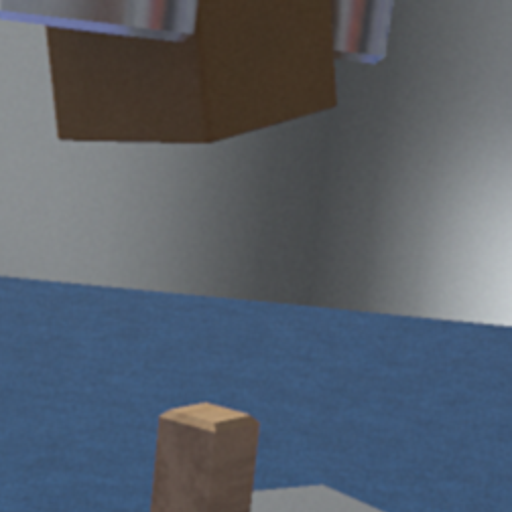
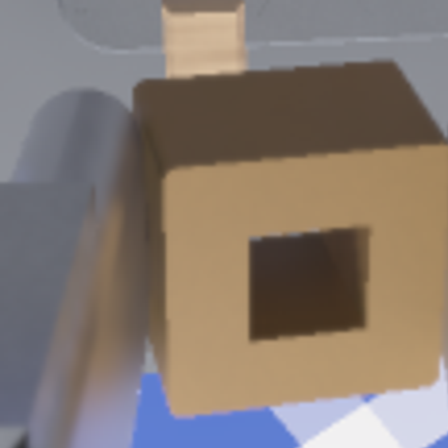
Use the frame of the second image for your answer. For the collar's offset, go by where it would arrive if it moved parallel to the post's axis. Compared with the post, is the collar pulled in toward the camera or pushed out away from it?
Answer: Pushed out
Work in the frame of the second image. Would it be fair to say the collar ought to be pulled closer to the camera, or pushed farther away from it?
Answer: pulled
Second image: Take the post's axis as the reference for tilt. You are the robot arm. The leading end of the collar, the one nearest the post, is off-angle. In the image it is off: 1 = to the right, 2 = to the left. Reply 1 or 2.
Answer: 2
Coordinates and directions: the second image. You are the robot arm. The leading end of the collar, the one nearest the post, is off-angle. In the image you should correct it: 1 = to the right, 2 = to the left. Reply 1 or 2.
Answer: 1
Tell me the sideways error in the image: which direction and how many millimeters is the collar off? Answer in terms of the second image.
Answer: Right, 3.4 mm
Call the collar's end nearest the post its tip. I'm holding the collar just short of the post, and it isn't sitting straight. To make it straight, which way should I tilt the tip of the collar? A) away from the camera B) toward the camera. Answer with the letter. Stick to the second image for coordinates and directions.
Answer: A
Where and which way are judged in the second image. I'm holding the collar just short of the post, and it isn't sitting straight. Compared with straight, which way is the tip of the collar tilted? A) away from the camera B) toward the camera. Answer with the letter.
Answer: B
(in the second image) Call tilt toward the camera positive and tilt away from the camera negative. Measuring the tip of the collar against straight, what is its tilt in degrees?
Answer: +7°
